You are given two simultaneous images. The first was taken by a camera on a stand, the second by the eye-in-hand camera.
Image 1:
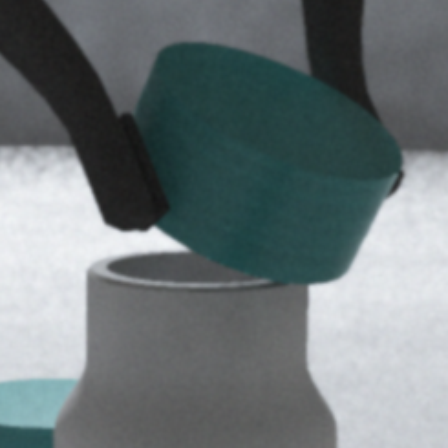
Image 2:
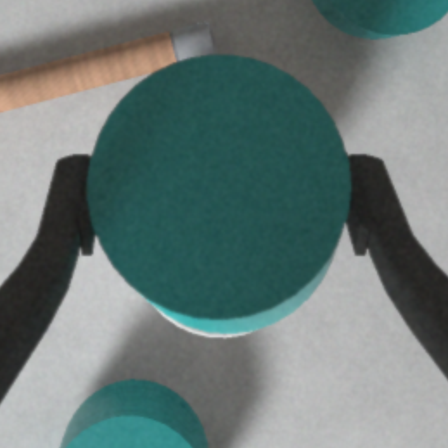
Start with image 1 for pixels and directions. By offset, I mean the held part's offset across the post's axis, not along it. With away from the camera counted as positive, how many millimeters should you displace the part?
6.8 mm

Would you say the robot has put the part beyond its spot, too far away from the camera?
No

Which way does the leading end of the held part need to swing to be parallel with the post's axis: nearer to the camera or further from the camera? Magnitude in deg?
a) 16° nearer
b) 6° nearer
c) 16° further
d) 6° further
a

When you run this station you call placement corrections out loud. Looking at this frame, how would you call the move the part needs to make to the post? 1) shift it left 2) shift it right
1

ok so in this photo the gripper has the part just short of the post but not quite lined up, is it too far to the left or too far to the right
too far to the right
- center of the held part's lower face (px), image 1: (232, 212)
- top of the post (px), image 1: (197, 267)
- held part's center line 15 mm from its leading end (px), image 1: (269, 131)
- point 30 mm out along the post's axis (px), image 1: (200, 83)
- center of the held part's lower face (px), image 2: (224, 203)
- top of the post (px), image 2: (220, 238)
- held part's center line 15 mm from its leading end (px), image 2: (217, 178)
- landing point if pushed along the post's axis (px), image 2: (221, 193)
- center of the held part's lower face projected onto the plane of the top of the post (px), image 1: (230, 274)

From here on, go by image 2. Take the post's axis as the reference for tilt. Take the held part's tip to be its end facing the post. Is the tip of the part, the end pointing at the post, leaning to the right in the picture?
Yes

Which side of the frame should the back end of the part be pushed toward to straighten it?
Right
